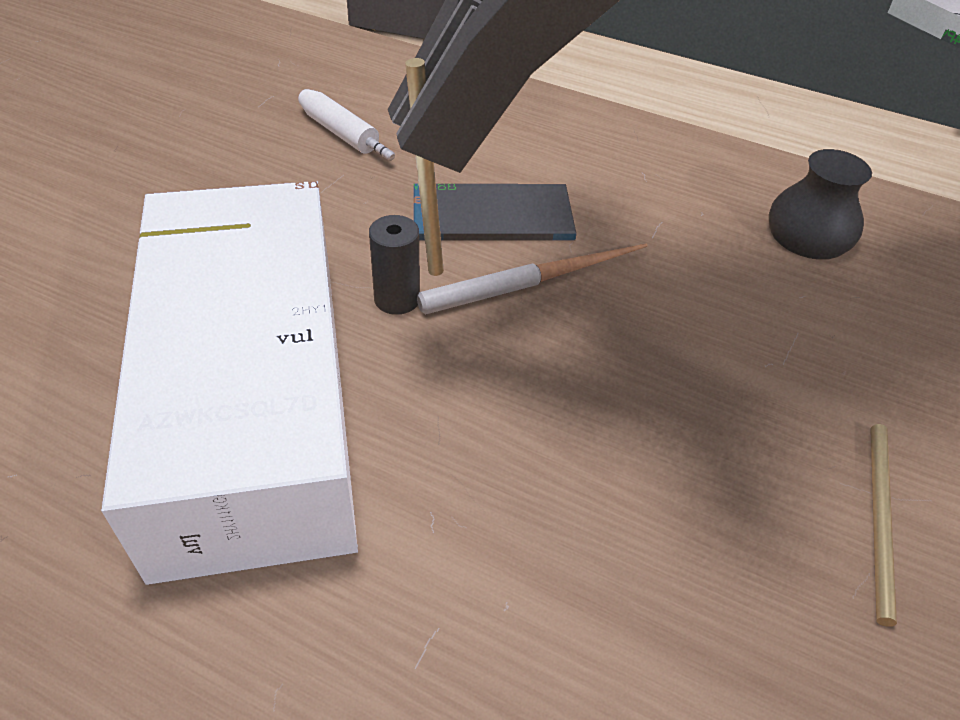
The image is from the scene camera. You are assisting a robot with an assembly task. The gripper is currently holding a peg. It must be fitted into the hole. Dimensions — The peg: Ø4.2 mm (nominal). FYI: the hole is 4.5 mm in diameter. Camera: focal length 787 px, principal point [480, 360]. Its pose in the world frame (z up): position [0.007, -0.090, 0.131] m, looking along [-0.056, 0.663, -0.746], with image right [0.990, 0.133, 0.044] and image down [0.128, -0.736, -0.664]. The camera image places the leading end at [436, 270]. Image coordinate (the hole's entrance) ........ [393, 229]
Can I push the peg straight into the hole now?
Not yet. Tilt the peg's top 5° right and 2° closer to the camera, pivoting on its leading end. Move the peg 11.4 mm left and 21.1 mm farther from the camera. Then guide it straight in.
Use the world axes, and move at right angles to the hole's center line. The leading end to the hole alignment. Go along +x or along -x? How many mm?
15.5 mm -x
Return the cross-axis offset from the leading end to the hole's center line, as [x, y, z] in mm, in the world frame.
[-15.5, 18.4, 0.0]
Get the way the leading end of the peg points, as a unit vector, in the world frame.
[0.09, -0.02, -1.00]
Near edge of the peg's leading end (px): [436, 275]
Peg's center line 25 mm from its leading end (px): [428, 192]
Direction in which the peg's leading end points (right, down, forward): [0.04, 0.69, 0.73]
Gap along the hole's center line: 2.9 mm
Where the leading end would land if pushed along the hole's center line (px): [436, 278]
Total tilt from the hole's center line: 5°
